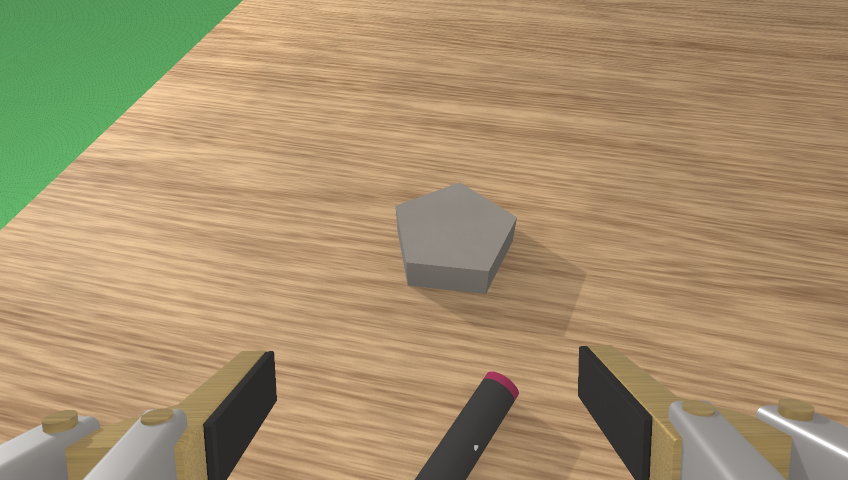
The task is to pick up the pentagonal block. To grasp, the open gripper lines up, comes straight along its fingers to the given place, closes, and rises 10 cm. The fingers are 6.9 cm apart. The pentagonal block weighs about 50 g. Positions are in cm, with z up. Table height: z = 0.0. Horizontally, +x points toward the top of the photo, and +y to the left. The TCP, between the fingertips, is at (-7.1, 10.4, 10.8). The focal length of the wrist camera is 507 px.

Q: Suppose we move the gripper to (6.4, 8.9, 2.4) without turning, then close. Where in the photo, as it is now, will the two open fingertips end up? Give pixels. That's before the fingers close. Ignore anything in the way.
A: (390, 215) and (520, 213)

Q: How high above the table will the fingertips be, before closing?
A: 2.4 cm

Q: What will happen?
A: A finger catches its edge, and pushes it aside.
